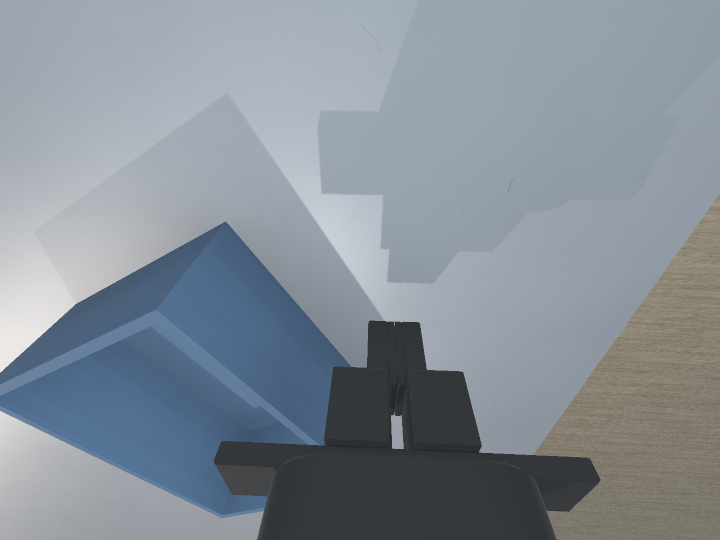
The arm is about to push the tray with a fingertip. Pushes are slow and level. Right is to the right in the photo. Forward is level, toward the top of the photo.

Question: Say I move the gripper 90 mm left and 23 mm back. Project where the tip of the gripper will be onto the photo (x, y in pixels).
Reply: [192, 366]

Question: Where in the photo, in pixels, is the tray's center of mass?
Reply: [228, 384]

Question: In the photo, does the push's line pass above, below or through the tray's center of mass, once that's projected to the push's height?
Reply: Above it

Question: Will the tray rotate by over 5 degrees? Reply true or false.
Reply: true
